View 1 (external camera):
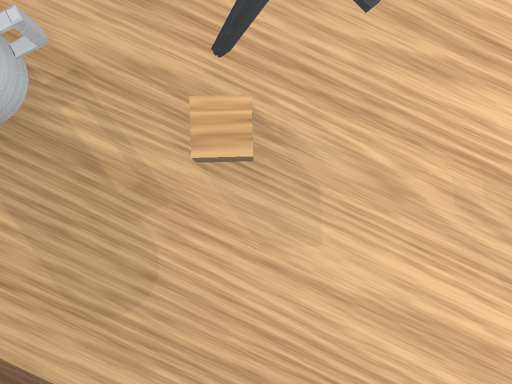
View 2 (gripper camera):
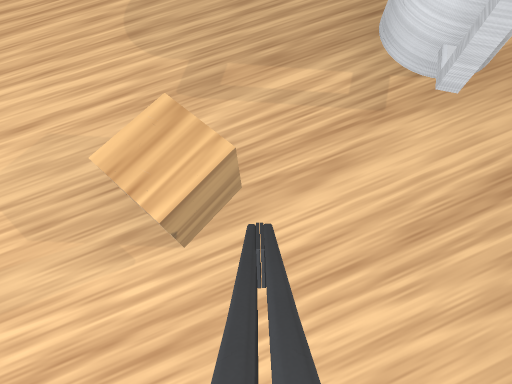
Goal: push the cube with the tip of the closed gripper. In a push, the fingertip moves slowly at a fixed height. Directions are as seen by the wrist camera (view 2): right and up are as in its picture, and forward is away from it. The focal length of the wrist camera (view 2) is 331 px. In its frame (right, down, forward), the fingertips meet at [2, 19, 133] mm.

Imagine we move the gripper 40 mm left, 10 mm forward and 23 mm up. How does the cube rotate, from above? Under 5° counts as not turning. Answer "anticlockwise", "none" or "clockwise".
clockwise

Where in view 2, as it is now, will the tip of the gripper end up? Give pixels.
[167, 183]

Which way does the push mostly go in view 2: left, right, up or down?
left

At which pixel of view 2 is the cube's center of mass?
[175, 174]
